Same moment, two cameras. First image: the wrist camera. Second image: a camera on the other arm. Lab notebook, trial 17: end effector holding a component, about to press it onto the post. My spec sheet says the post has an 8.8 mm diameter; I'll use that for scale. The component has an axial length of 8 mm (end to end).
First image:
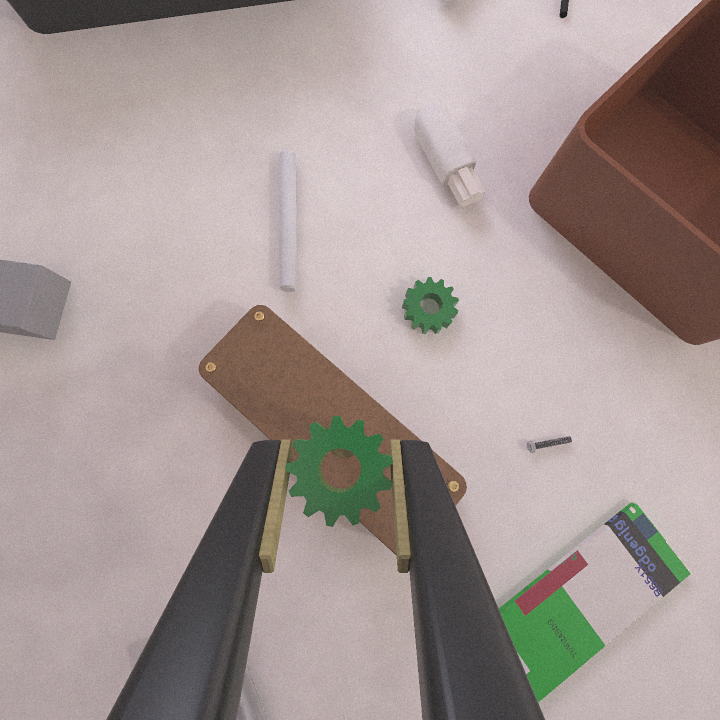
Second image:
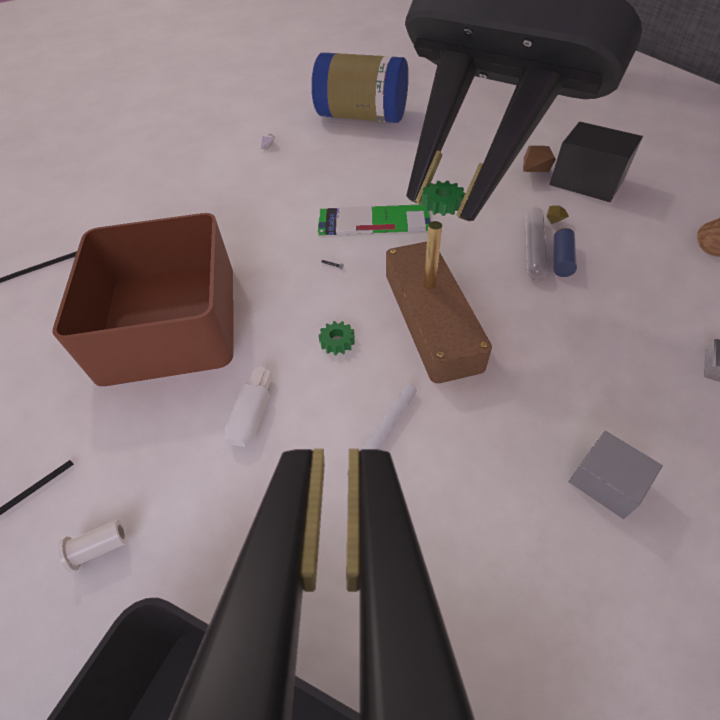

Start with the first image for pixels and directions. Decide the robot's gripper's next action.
Shift the component 6 mm toward the top of the picture. Then guide it straight on.
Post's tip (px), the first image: [343, 442]
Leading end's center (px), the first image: [341, 467]
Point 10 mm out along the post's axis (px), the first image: [342, 442]
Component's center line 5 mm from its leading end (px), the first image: [340, 469]
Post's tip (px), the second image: [435, 225]
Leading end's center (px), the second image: [442, 203]
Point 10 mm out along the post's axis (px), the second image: [436, 211]
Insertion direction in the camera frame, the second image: [0.05, 0.61, 0.79]
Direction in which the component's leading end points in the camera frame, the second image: [0.04, 0.62, 0.78]
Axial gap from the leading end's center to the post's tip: 12 mm
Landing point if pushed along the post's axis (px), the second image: [440, 220]
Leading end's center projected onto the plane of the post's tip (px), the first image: [342, 465]

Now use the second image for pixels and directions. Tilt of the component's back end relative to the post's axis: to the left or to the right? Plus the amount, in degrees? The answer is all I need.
Right, 1°
